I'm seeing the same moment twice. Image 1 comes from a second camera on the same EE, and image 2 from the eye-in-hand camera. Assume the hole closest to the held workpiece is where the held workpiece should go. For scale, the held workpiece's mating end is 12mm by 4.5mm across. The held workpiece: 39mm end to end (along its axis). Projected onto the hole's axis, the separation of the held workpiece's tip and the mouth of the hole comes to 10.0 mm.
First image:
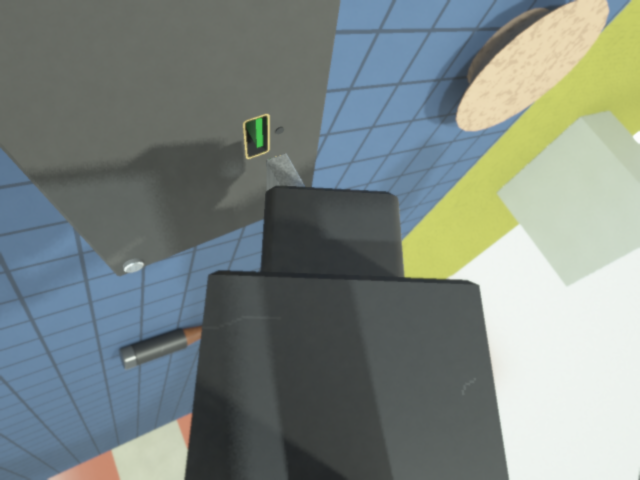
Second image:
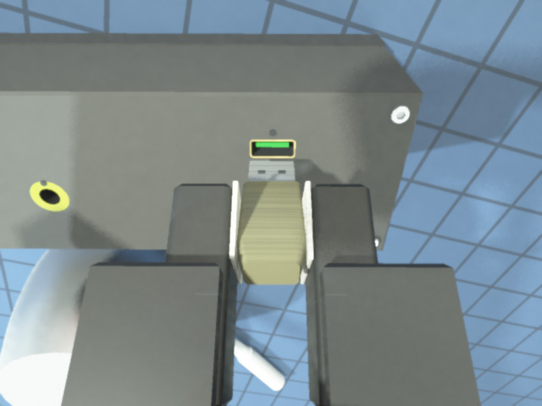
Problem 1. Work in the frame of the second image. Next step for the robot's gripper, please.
It's lined up and straight, so guide it straight in.
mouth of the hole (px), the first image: (257, 137)
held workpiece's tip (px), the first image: (275, 172)
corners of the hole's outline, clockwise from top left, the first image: (244, 122), (267, 114), (268, 150), (247, 158)
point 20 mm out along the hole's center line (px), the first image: (297, 210)
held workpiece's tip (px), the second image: (271, 167)
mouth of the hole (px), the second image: (272, 148)
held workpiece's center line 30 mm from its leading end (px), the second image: (271, 243)
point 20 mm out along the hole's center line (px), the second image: (272, 188)
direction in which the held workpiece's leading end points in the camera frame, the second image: [0.00, -0.61, 0.79]
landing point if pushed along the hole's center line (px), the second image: (271, 149)
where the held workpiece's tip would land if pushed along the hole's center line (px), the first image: (256, 137)
